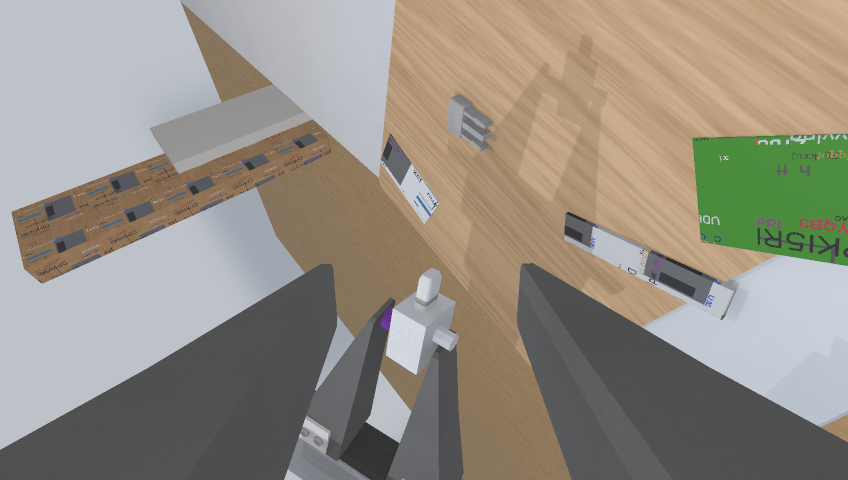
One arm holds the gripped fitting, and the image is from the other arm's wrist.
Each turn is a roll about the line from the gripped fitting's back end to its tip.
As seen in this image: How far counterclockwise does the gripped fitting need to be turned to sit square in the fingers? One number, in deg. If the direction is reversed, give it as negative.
9
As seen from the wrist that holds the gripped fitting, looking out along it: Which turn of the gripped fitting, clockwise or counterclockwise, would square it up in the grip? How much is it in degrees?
9° clockwise
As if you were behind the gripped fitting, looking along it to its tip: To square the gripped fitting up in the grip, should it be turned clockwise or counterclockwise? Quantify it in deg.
9° clockwise
